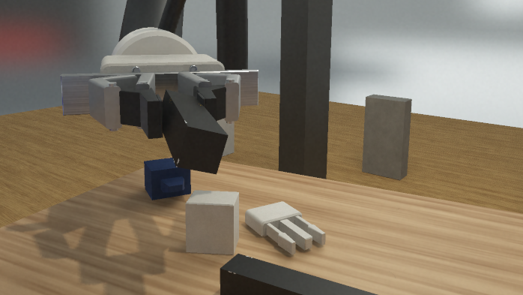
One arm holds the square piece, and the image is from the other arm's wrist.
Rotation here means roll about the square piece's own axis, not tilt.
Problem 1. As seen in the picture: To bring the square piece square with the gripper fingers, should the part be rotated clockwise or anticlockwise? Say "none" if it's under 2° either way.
Anticlockwise

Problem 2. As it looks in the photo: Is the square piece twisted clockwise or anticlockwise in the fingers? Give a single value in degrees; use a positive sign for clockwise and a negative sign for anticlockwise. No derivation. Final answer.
17

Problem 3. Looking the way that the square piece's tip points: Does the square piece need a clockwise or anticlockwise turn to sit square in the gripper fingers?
Clockwise

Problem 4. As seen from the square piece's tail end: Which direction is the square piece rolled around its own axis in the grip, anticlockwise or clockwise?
Anticlockwise

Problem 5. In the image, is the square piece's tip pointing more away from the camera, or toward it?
Toward
